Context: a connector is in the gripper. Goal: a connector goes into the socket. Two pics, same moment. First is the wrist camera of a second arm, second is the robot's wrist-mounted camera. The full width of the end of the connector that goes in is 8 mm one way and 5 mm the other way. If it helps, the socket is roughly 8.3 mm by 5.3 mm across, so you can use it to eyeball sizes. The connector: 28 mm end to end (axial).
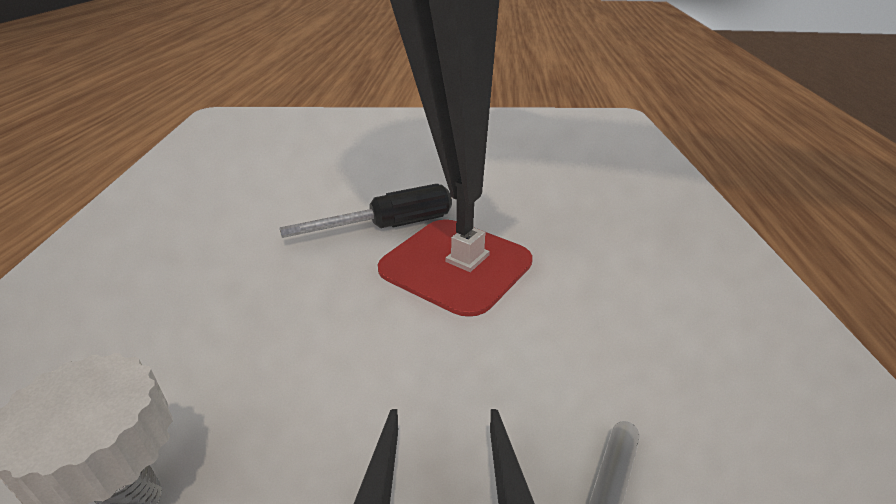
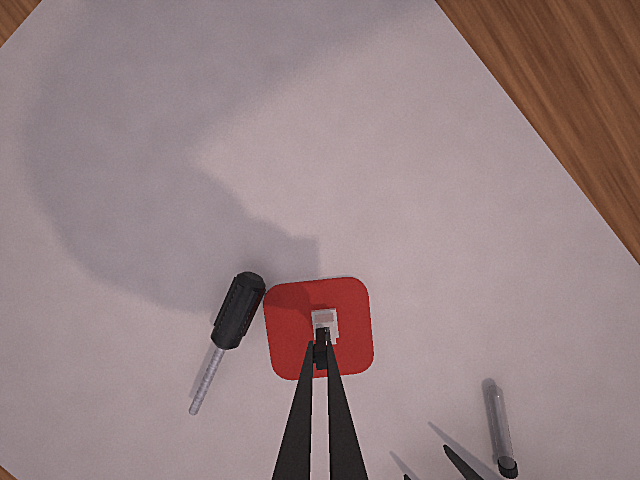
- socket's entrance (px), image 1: [468, 234]
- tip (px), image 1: [464, 231]
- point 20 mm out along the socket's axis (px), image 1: [469, 198]
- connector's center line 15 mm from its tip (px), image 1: [465, 204]
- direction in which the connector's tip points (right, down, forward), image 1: [0.00, 0.82, 0.58]
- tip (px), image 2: [320, 334]
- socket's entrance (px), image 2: [325, 334]
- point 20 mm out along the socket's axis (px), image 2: [326, 351]
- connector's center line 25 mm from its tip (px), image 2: [321, 357]
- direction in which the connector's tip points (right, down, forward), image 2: [0.00, -0.15, 0.99]
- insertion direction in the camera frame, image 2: [0.00, -0.15, 0.99]
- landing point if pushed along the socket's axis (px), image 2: [320, 333]
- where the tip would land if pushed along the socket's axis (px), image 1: [464, 232]
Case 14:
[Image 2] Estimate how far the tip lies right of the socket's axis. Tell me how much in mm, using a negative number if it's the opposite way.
-2.6
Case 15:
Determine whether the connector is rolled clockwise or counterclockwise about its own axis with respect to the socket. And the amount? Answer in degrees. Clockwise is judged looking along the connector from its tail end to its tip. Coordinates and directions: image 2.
counterclockwise, 0.2°
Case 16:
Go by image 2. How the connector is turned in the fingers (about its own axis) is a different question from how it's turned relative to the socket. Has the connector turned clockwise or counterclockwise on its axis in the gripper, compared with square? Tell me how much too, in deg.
counterclockwise, 6.4°
